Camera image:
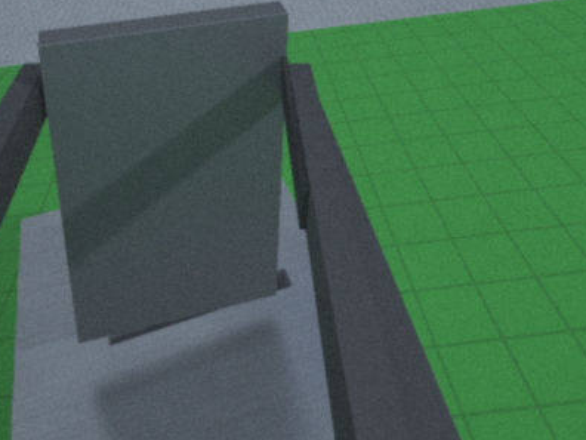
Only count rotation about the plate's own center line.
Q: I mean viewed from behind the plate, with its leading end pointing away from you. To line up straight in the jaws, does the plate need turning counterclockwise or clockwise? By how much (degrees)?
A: 15° clockwise
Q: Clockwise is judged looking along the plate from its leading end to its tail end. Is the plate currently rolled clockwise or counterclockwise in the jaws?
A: clockwise
